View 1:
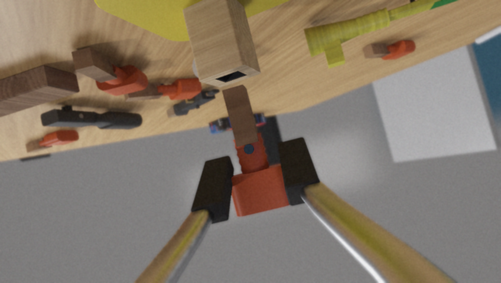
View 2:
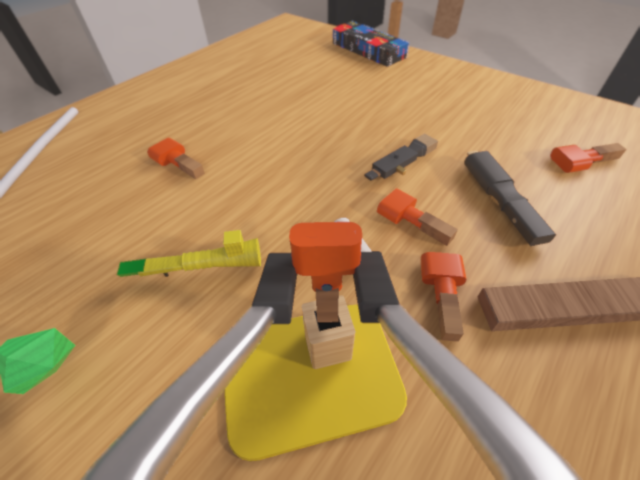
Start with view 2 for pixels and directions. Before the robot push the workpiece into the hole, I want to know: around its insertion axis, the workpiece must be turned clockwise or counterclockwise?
Counterclockwise
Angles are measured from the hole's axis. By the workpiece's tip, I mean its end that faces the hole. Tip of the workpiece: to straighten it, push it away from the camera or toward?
Away
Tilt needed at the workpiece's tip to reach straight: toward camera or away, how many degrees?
Away, 2°
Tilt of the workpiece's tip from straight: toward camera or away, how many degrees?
Toward, 2°
